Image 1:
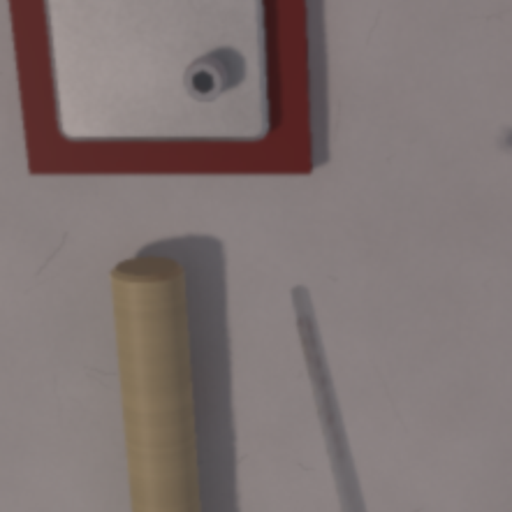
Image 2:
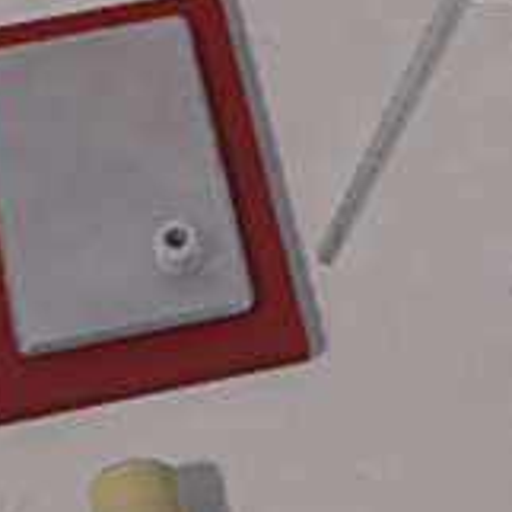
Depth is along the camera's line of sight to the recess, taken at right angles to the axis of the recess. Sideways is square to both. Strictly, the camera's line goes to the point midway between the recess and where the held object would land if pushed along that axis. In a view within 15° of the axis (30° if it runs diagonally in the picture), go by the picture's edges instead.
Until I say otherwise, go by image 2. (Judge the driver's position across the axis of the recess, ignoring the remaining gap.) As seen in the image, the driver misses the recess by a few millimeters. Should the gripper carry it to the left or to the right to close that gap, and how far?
To the left, 20.8 mm

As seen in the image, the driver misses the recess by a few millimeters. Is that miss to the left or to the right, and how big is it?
To the right, 20.8 mm

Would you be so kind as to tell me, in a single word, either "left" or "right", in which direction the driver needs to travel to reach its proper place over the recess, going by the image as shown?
left

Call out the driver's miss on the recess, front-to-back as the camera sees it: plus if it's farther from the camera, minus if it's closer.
-23.0 mm

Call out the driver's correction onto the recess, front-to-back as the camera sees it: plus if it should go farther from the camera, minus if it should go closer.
+23.0 mm

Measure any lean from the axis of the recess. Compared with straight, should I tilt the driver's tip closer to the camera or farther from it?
Closer to the camera.

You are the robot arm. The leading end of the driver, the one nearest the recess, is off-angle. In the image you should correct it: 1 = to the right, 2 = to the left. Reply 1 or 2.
1
